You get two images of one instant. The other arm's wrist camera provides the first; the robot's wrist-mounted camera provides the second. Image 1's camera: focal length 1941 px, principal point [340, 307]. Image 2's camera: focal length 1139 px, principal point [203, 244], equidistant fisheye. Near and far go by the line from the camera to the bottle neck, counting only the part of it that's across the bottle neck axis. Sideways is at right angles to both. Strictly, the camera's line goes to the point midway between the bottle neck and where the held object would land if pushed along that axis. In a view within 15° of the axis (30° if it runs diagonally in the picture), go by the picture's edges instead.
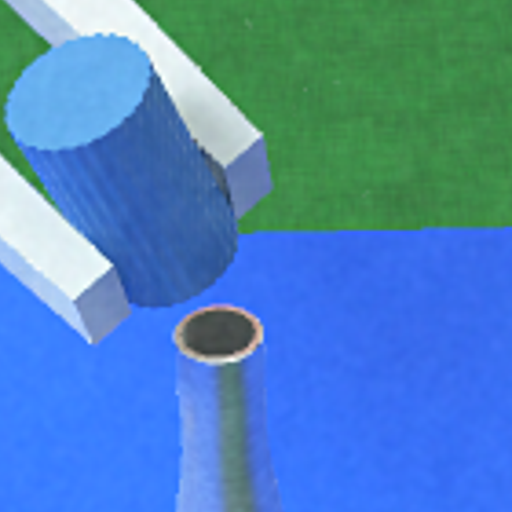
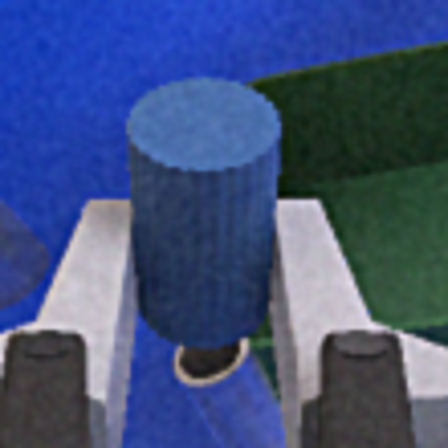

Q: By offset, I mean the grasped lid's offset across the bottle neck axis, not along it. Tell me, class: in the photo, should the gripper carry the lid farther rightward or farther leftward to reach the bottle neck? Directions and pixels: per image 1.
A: It should carry it farther rightward.

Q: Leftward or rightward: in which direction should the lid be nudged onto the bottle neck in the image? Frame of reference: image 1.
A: Rightward

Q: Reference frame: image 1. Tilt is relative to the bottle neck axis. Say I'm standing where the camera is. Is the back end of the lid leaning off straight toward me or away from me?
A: Toward

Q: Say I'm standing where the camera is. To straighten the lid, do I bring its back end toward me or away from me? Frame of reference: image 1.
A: Away

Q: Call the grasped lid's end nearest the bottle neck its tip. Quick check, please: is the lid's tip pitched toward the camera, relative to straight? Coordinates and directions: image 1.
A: No

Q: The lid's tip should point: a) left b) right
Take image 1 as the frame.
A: a

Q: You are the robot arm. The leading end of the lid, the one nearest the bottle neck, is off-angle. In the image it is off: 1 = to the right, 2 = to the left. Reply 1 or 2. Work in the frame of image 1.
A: 1
